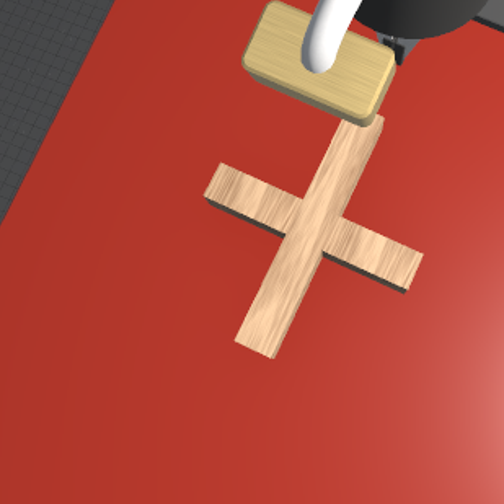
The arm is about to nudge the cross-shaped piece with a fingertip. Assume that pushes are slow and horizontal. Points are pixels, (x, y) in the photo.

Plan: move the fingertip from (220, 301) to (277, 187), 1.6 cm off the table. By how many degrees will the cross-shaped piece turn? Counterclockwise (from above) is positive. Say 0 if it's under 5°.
-22
